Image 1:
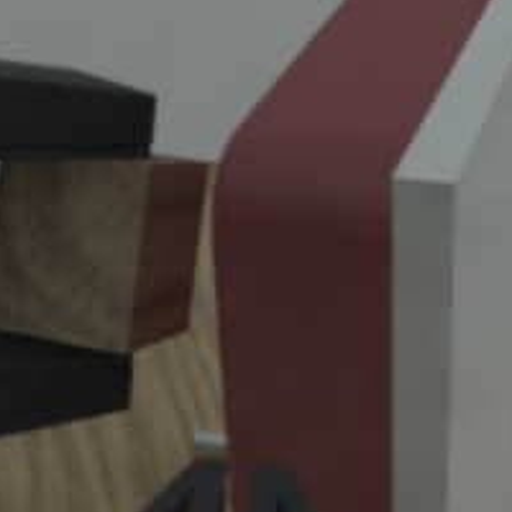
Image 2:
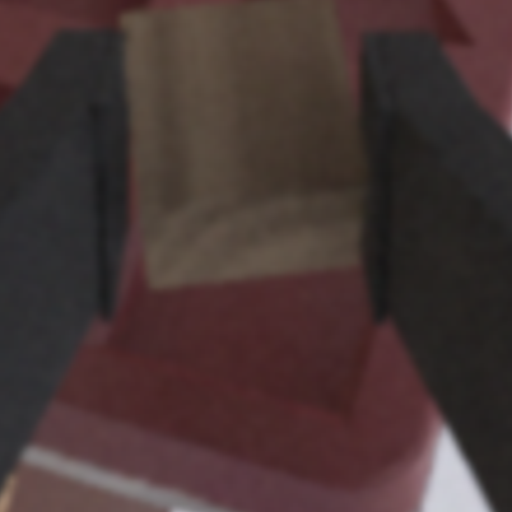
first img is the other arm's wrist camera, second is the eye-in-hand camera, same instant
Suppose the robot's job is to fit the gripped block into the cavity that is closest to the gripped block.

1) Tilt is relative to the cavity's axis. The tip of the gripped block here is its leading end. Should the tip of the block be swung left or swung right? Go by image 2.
It should be swung right.
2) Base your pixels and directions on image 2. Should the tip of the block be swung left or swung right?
It should be swung right.
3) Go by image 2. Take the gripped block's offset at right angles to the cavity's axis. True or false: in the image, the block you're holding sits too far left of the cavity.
True
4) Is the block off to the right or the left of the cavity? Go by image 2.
It's off to the left.
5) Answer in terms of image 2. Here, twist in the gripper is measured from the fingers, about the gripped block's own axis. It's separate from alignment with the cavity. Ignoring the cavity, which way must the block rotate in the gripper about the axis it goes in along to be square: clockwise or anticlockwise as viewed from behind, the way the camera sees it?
clockwise
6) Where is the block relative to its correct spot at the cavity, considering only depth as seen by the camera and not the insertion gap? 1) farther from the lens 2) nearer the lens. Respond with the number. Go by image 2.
1
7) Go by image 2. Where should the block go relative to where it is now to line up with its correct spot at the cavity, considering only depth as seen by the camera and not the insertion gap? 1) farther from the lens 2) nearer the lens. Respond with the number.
2
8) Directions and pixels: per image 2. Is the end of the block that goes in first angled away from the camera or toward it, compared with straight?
away
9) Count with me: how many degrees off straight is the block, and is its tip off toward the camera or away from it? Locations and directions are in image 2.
2.9 degrees, away from the camera.
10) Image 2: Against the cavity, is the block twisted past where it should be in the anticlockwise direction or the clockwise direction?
anticlockwise
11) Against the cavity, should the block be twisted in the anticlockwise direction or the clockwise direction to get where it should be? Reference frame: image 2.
clockwise
